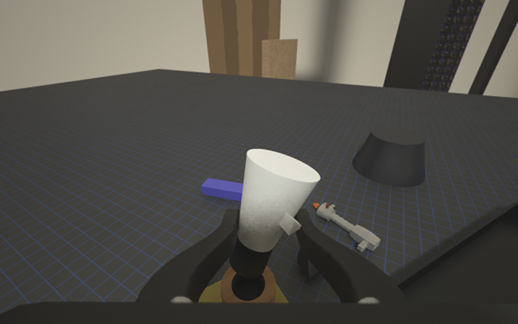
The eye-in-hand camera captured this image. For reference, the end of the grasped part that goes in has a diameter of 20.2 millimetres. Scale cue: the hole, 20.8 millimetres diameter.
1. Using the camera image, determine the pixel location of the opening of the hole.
(248, 283)

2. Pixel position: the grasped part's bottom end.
(246, 263)

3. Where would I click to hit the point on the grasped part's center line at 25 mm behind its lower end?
(260, 225)

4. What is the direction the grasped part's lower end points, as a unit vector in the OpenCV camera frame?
[-0.30, 0.91, 0.30]

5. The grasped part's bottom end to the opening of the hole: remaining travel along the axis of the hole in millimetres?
24.9 mm

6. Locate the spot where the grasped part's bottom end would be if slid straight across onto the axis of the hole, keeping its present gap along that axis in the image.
(246, 256)

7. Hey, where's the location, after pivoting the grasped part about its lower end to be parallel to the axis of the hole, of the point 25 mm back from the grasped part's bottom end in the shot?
(245, 230)

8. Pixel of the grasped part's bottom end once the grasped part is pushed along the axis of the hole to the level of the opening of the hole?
(248, 290)

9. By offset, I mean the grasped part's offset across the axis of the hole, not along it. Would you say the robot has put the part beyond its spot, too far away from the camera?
No

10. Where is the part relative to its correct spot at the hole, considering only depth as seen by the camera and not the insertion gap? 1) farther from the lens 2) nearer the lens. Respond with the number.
2

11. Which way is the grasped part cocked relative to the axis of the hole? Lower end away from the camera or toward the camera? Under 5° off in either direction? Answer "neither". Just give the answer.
toward

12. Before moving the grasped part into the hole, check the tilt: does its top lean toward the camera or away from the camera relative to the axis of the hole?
away

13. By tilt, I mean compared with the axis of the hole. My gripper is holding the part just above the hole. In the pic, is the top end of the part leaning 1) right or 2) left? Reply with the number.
1

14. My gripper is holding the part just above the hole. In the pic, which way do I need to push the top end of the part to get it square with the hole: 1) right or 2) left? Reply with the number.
2

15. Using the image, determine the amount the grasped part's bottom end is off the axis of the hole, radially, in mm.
4.1
